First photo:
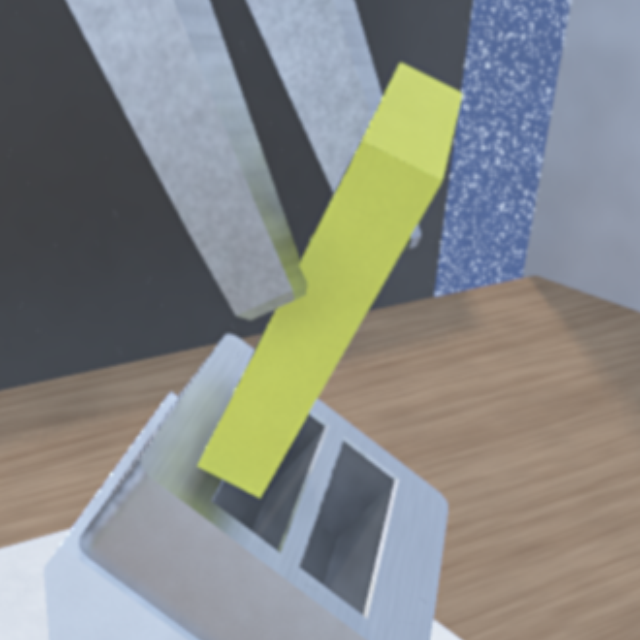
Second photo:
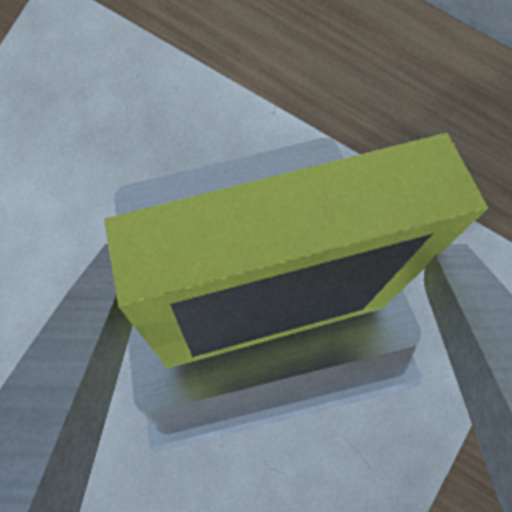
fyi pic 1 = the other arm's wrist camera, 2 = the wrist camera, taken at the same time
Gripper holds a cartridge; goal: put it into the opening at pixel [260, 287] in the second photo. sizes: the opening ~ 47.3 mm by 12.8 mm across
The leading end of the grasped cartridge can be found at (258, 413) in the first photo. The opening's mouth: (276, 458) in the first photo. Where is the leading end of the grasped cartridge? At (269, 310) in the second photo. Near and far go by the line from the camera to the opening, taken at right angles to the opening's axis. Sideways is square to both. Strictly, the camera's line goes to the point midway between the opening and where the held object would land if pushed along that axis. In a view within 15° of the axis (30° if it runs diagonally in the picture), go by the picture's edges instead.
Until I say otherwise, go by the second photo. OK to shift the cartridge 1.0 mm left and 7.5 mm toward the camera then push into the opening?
Not yet. That move goes the wrong way. Swing the cartridge's tail end 5° left and 10° away from the camera, pivoting on its leading end. Roll it 2° clockwise, as seen from its tail end. Move the cartridge 1.0 mm left and 7.5 mm away from the camera. Then guide it straight in.
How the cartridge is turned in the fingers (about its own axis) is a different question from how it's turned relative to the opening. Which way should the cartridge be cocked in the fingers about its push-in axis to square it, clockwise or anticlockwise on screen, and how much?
clockwise, 17°
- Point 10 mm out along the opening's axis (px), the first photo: (311, 419)
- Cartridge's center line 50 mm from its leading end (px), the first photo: (404, 140)
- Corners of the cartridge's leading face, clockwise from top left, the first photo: (257, 343), (309, 369), (259, 498), (196, 466)
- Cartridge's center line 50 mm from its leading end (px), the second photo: (291, 224)
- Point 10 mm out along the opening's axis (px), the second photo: (257, 266)
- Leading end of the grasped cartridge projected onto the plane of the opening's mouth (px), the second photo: (270, 320)
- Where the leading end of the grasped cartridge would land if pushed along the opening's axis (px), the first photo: (242, 432)
